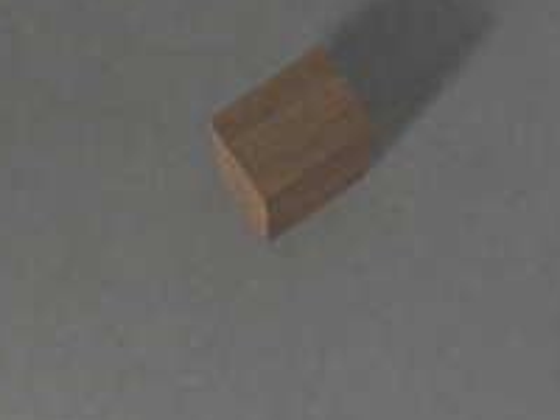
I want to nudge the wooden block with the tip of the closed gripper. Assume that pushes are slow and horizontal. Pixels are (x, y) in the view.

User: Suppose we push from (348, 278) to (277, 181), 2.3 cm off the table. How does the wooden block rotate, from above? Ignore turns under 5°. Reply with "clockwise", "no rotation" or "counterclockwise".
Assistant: clockwise
